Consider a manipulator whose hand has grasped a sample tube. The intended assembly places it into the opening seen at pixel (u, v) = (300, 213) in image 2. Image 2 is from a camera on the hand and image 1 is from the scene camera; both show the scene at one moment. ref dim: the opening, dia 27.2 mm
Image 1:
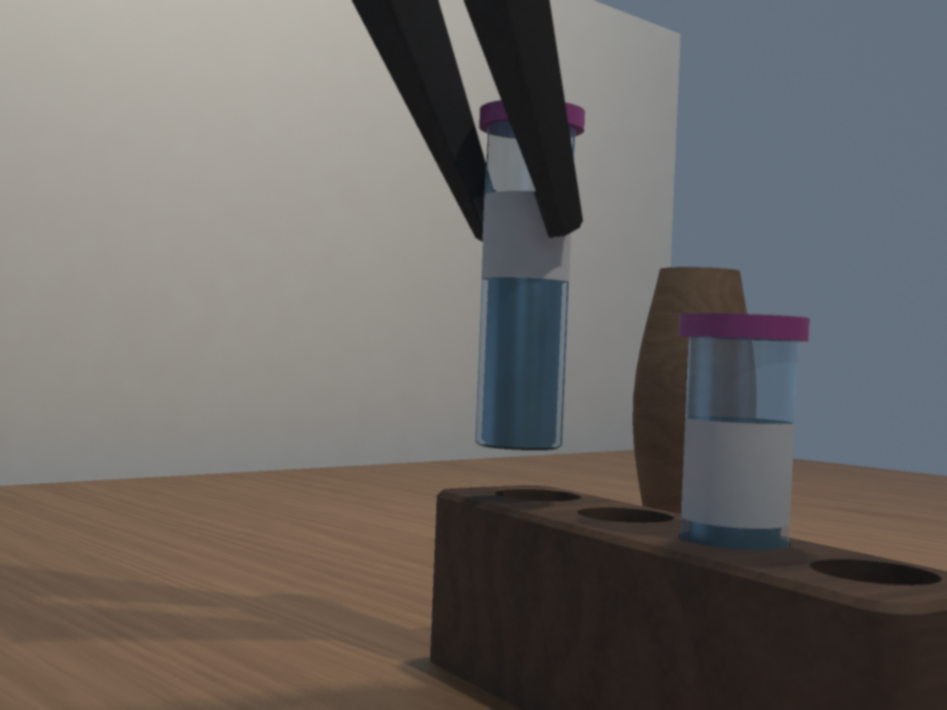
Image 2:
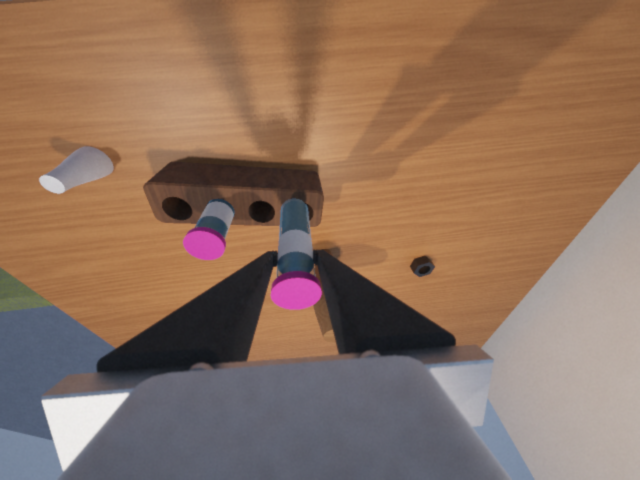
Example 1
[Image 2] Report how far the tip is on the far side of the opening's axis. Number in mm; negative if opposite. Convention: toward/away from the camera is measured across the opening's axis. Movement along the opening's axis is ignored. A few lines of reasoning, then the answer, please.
Image 2: tip at (294, 210), opening at (300, 213)
Image 1: tip at (518, 446), opening at (538, 495)
Let g be the gap along the axis, d the offset away from image 2's camera, and s the offset to the right in image 2
s ≈ -6.4 mm
In image 2 it looks -3.7 mm out along the axis: 0.54 g + 0.84 d + 0.02 s = -3.7
In image 1 it looks 14.1 mm out along the axis: 0.99 g + 0.09 d + 0.1 s = 14.1
Solving: g = 16.2 mm, d = -14.7 mm
So: -14.7
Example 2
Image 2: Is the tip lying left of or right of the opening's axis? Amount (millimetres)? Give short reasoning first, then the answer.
Tip at (294, 210), opening at (300, 213)
Gap along the axis ≈ 16.1 mm
Pushed straight in, it lands at (294, 201)
Its miss has a component of 6.1 px left
Scale that way ≈ 0.96 px/mm
Offset = 6.1 / 0.96 = 6.4 mm
So: Left, 6.4 mm
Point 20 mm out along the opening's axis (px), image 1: (540, 431)
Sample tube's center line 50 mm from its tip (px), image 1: (525, 279)
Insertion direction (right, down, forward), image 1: [-0.04, 1.00, 0.01]
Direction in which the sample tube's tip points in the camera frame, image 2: [-0.10, -0.63, 0.77]
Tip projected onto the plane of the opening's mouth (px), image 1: (516, 500)
